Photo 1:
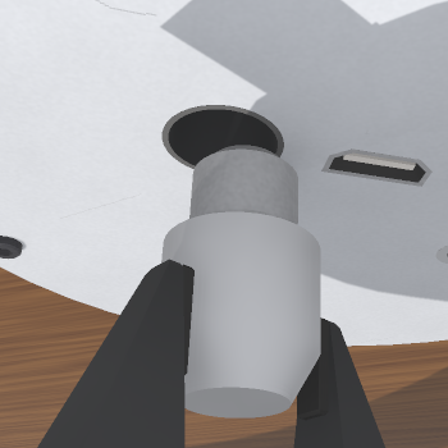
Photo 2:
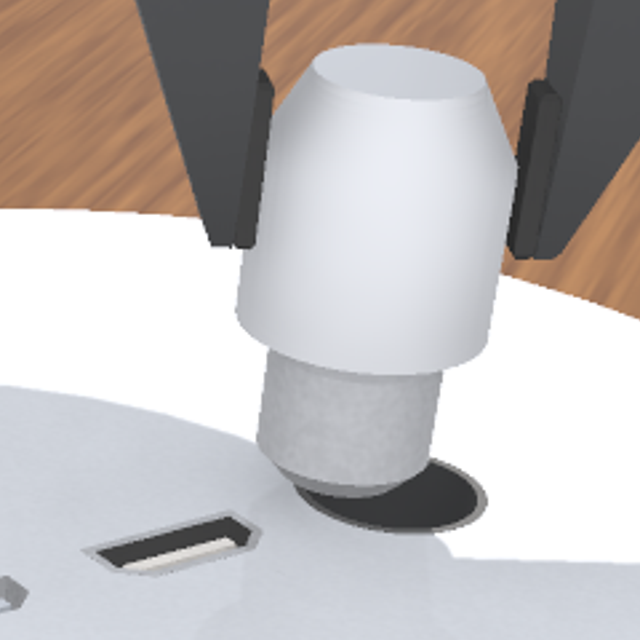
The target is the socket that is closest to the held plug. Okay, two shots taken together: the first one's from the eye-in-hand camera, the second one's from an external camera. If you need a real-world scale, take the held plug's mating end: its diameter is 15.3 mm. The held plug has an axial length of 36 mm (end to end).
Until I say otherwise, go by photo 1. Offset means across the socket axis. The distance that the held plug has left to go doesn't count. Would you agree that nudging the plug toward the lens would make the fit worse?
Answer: No
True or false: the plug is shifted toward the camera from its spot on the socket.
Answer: False
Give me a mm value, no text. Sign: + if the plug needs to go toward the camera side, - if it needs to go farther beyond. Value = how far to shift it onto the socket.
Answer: 3
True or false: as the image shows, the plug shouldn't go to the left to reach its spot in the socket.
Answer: False
